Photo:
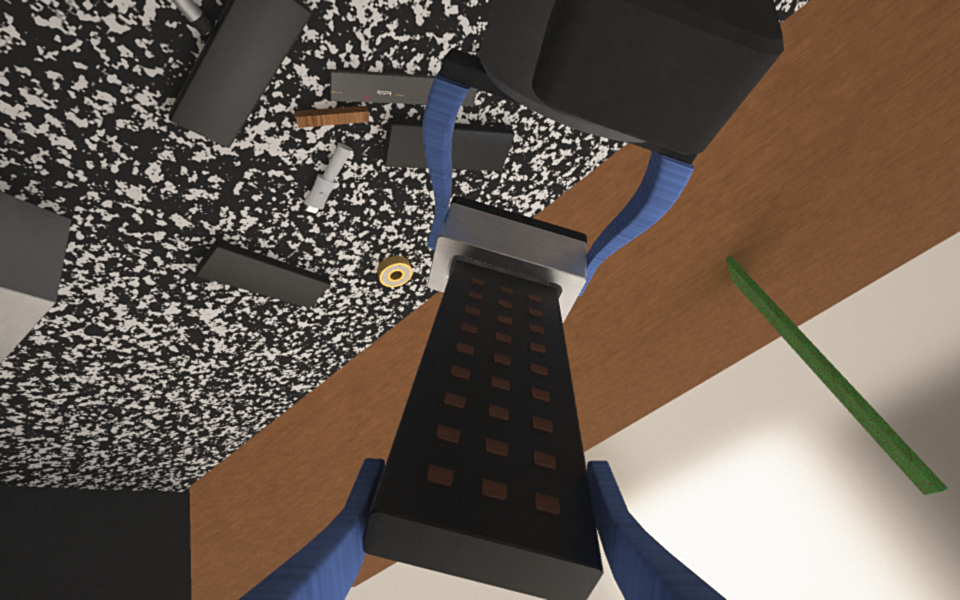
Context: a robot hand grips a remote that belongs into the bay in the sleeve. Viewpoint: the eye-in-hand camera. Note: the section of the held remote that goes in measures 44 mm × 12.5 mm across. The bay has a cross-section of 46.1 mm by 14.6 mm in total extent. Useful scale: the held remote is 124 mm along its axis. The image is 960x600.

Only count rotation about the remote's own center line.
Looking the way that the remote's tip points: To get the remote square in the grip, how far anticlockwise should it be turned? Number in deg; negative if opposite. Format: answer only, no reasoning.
16

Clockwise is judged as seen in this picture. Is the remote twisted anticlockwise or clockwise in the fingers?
Clockwise

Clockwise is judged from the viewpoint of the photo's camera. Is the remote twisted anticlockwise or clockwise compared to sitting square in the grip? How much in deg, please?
16° clockwise
